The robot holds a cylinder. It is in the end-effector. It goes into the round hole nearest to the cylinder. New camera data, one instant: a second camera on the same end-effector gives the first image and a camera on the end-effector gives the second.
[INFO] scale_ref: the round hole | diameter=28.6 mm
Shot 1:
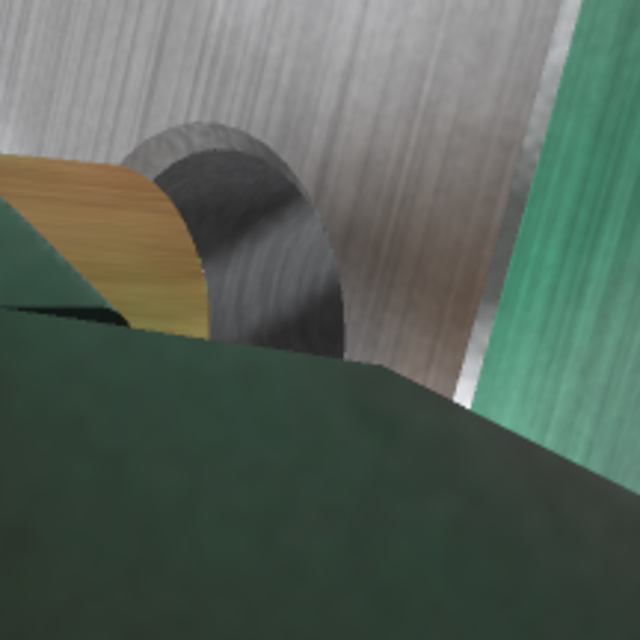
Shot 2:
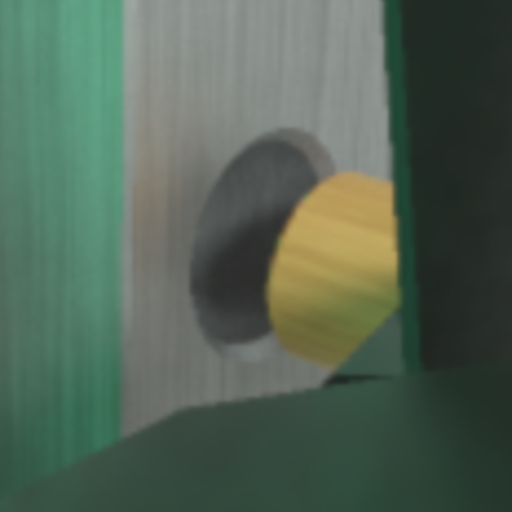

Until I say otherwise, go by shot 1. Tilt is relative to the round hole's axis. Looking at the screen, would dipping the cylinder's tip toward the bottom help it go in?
No
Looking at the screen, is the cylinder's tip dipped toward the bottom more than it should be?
Yes
